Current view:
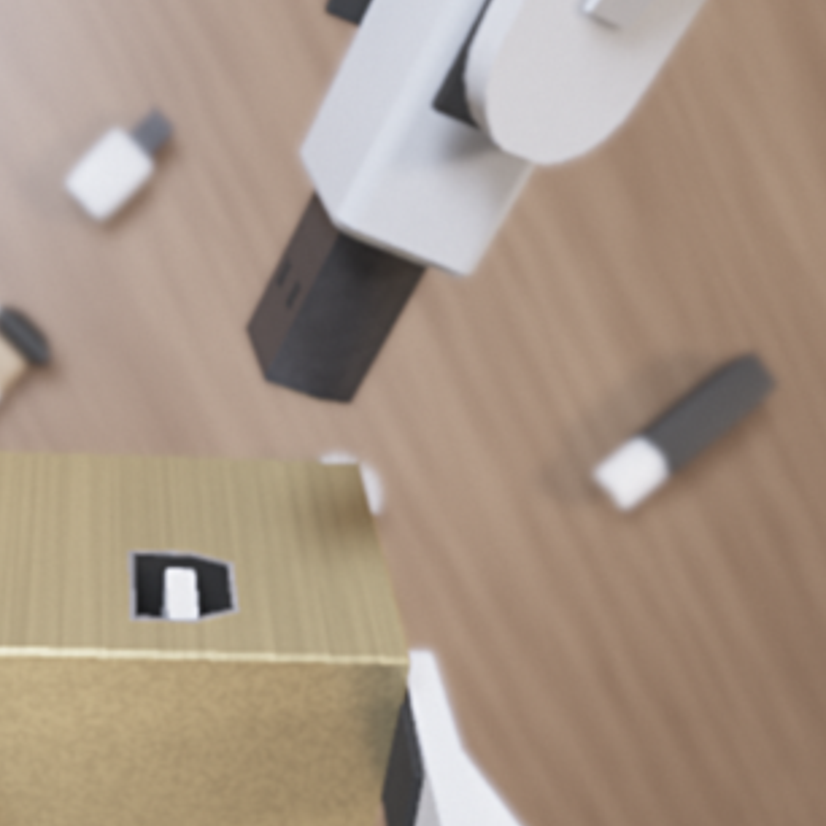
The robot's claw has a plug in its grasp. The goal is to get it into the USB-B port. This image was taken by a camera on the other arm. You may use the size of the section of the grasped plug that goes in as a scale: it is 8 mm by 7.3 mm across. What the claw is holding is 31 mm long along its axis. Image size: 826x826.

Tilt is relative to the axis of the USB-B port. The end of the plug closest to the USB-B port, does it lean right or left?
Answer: It leans left.

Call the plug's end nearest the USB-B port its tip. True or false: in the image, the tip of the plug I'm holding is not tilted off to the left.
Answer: False

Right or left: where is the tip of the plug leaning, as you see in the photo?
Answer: left

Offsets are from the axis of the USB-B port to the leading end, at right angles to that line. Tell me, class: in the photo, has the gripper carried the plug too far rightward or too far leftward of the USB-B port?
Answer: It has carried it too far rightward.

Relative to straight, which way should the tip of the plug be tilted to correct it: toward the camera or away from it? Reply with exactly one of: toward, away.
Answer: away

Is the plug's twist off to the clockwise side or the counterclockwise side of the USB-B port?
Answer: counterclockwise

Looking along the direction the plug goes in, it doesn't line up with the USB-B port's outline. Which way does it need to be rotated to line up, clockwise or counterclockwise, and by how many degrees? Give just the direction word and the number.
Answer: clockwise 4

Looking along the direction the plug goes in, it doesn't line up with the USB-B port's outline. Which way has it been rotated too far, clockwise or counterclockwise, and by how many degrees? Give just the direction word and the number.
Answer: counterclockwise 4
